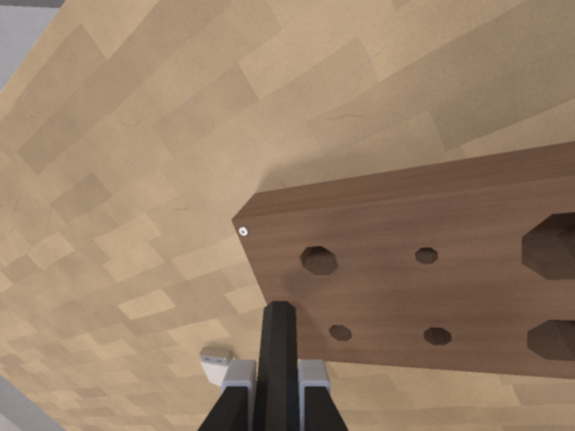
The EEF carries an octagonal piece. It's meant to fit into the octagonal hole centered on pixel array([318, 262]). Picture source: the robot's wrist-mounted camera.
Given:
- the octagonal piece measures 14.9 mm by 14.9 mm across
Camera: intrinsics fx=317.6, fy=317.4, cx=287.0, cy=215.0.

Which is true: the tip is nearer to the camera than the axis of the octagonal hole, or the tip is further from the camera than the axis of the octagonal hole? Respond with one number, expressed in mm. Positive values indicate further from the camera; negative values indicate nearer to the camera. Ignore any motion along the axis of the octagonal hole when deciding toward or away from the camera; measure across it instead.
27.4
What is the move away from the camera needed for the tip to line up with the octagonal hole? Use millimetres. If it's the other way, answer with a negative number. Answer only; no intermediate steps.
-27.4
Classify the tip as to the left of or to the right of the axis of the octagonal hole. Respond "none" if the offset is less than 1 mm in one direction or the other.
left
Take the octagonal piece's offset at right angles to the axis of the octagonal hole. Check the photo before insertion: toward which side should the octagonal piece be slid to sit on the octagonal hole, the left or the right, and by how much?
The right, 7.6 mm
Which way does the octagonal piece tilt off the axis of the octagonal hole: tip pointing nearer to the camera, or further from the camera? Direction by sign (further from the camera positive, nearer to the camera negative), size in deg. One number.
9
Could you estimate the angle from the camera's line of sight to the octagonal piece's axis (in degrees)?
44
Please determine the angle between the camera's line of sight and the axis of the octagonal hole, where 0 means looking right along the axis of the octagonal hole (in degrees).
40
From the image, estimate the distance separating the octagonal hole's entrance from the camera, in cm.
14.3 cm
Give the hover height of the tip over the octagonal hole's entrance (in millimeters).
11.8
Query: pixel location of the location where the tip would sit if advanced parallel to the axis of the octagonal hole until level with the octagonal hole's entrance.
(287, 295)
